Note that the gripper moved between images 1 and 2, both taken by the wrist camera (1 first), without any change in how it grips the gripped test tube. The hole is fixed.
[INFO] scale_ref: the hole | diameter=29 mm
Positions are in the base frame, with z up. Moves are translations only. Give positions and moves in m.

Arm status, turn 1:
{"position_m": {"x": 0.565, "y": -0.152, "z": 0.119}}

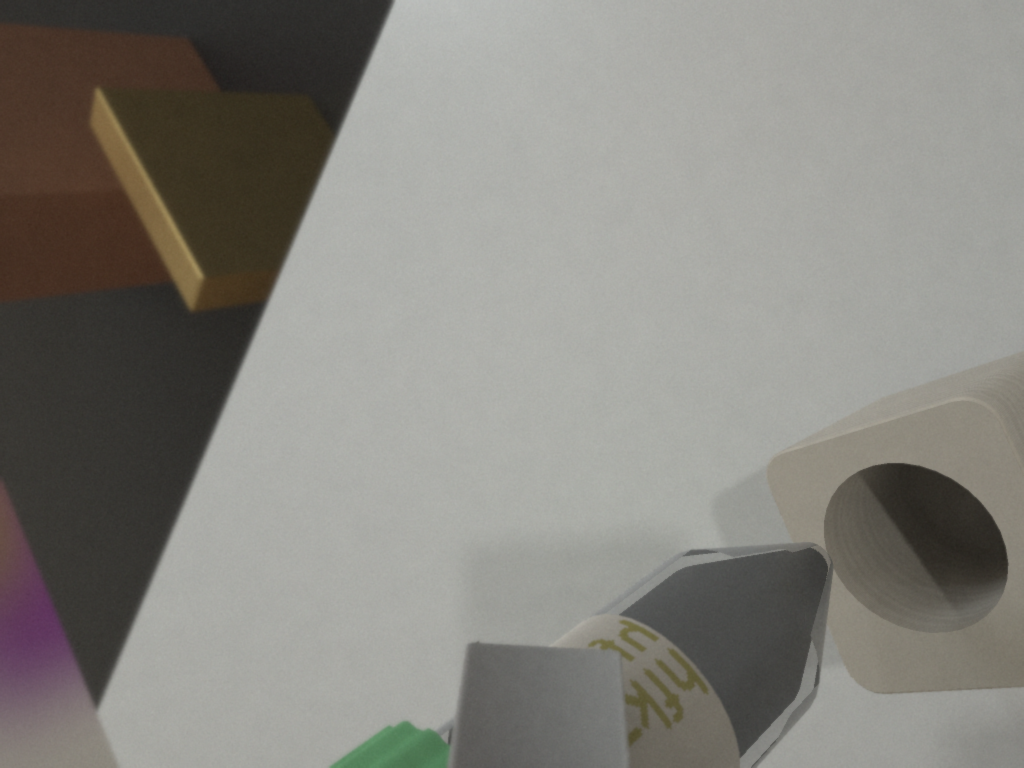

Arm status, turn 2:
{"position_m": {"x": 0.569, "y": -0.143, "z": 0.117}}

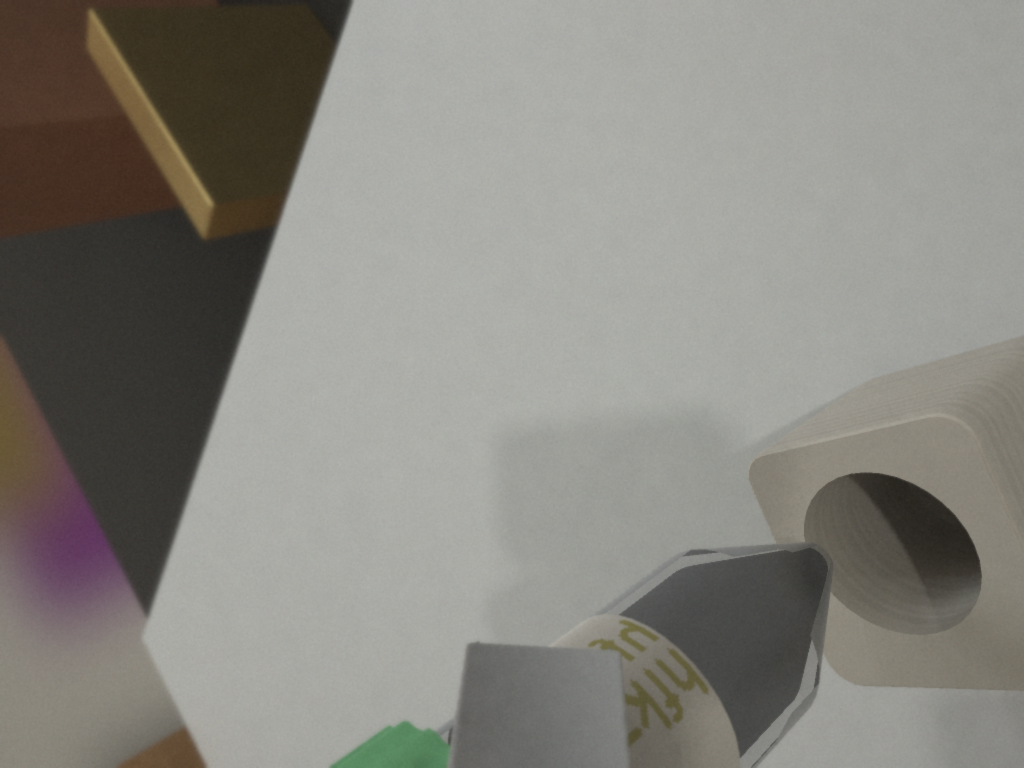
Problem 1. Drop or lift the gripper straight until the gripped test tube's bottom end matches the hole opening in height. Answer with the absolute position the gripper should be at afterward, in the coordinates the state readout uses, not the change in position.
{"x": 0.569, "y": -0.143, "z": 0.107}
